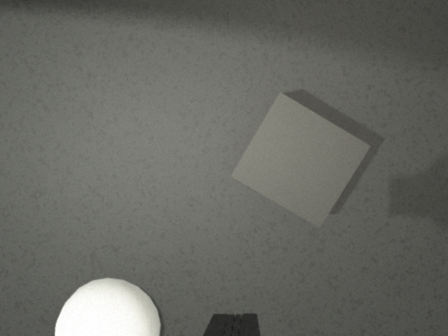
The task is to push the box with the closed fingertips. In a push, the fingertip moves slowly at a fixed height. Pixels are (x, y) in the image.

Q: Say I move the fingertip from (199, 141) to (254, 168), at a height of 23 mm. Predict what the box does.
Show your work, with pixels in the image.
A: In the image, it goes mostly right.
The center of mass is at (298, 158).
The push's line passes below the center of mass.
Pushing right, below the center of mass, turns it counterclockwise.
Answer: It slides, and turns counterclockwise by about 20° (seen from above).
